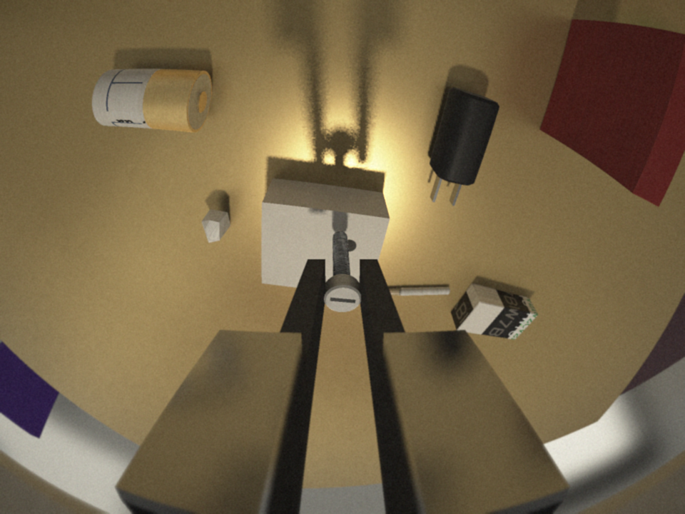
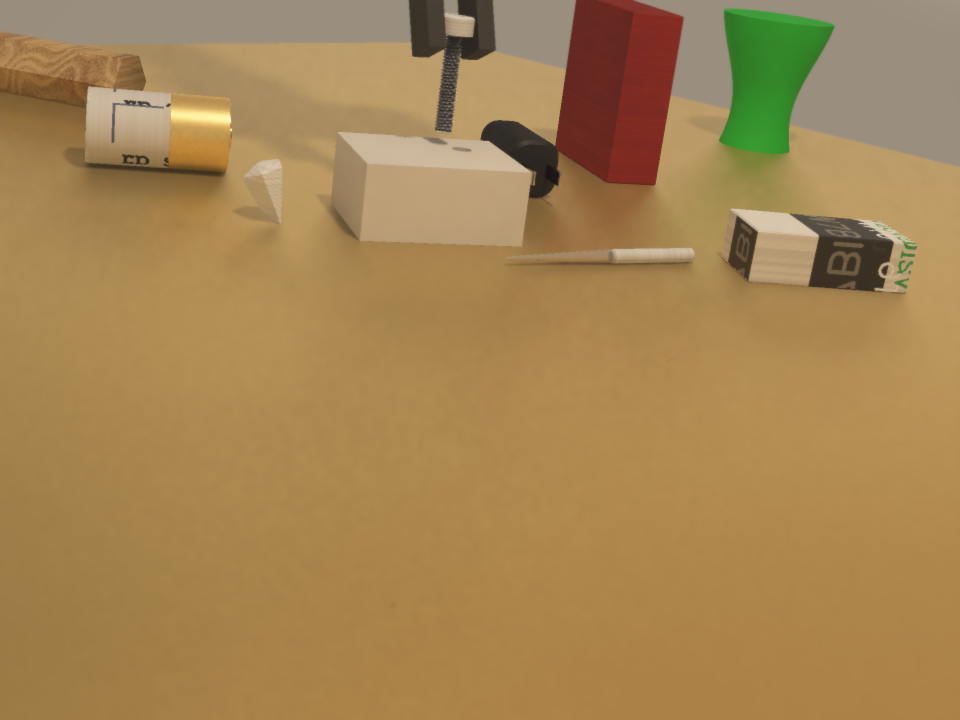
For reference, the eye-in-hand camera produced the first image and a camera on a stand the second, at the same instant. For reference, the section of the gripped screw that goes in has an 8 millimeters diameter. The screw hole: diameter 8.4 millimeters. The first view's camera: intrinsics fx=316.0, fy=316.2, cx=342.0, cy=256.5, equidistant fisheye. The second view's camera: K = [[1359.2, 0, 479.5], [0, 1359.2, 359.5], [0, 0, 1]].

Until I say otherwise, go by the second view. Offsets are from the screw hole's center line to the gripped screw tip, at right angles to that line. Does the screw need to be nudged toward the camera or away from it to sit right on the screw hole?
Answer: Toward it
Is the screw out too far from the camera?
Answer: Yes
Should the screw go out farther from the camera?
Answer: No
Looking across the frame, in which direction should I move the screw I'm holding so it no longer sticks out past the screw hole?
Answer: To the right.
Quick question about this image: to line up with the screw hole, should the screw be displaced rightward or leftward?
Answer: It should be displaced rightward.
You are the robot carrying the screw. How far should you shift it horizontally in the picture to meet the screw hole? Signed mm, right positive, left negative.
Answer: +9 mm
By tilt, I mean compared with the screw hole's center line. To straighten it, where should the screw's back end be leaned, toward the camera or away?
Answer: It should be leaned toward the camera.
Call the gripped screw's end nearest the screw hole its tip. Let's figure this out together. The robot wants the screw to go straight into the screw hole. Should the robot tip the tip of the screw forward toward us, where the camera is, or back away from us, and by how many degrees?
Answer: Back away from us, 2.6 degrees.
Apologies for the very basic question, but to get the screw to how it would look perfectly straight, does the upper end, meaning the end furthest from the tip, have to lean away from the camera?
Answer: No
